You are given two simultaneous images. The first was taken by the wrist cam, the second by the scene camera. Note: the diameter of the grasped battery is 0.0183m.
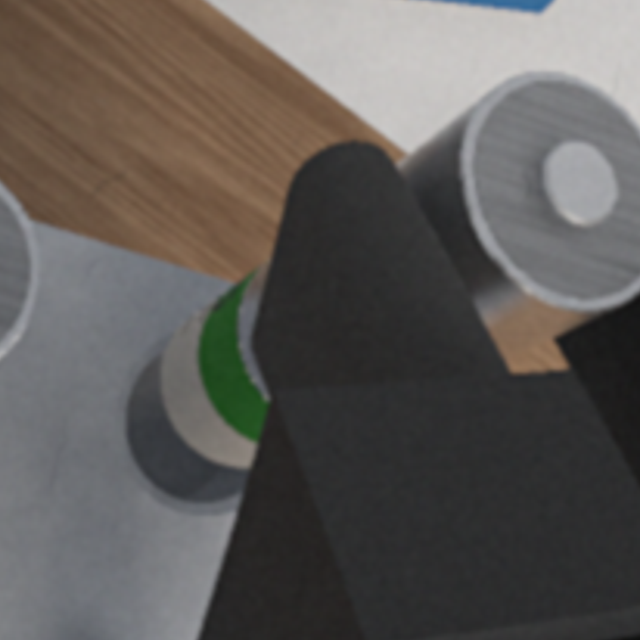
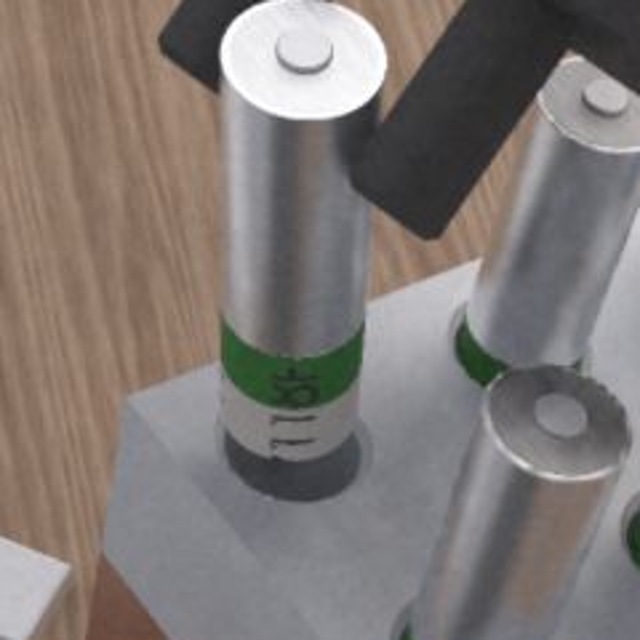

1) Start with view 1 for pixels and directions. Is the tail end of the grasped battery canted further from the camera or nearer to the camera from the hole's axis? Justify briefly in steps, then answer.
Tip at x=239, y=384
50 mm back along its center line: x=470, y=250
If it were straight, that would be at x=454, y=346
The difference has a component of 33.5 px further from the camera
At about 11.02 px/mm, that's 33.5 / 11.02 = 3.0 mm
Its tail end leans asin(3.0 / 50) = 3° that way, so its tip points nearer to the camera
Final answer: Further

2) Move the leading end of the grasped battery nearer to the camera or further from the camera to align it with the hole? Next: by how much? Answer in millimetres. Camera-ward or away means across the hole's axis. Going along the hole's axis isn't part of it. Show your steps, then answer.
View 1: tip at x=239, y=384, hole at x=208, y=420
View 2: tip at x=289, y=406, hole at x=294, y=441
Let g be the gap along the axis, d the offset away from view 1's camera, and s the offset downward in view 1
s ≈ -3.6 mm
In view 1 it looks 3.6 mm out along the axis: 0.32 g + 0.95 d + 0.03 s = 3.6
In view 2 it looks 4.4 mm out along the axis: 0.66 g + 0.28 d + 0.69 s = 4.4
Solving: g = 10.2 mm, d = 0.5 mm
Final answer: Nearer, 0.5 mm

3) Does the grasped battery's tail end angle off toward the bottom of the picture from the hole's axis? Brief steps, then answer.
Tip at x=239, y=384
50 mm back along its center line: x=470, y=250
If it were straight, that would be at x=454, y=346
The difference has a component of 93.5 px toward the top of the picture
At about 12.69 px/mm, that's 93.5 / 12.69 = 7.4 mm
Its tail end leans asin(7.4 / 50) = 9° that way, so its tip points toward the bottom of the picture
Final answer: No

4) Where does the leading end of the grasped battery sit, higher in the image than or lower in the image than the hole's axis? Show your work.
Tip at x=239, y=384, hole at x=208, y=420
Gap along the axis ≈ 10.1 mm
Pushed straight in, it lands at x=209, y=389
Its miss has a component of 30.9 px toward the top of the picture
Scale that way ≈ 8.67 px/mm
Offset = 30.9 / 8.67 = 3.6 mm
Final answer: Higher

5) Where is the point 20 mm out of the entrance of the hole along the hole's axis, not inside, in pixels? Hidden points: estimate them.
x=271, y=414

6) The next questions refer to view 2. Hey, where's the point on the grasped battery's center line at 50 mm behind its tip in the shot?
x=300, y=148

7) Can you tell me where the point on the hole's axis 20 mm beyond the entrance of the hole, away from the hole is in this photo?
x=319, y=342

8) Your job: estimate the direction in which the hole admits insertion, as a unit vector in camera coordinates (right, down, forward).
[-0.26, 0.57, 0.78]

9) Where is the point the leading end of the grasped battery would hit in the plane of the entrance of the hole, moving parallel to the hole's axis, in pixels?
x=277, y=454
